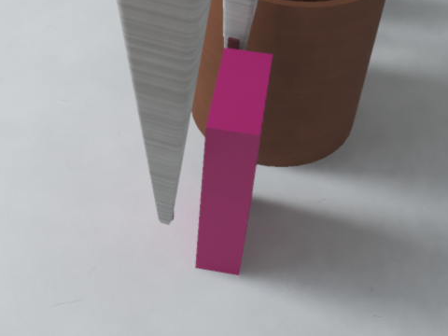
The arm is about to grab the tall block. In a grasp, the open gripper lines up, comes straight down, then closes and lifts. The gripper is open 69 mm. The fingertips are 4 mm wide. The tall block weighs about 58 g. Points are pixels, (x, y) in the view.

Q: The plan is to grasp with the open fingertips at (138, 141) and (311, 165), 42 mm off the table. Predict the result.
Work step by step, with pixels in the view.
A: Way in: clear.
The fingers overlap it by 39 mm from their tips.
Width at the pads: 19 mm
Once gripped, the pads press on it head-on.
Weight: about 58 g
Center of mass: (232, 166), 5 mm horizontally from the middle of where it's gripped
The pads can hold that.
Answer: It's held firmly, and lifts cleanly.
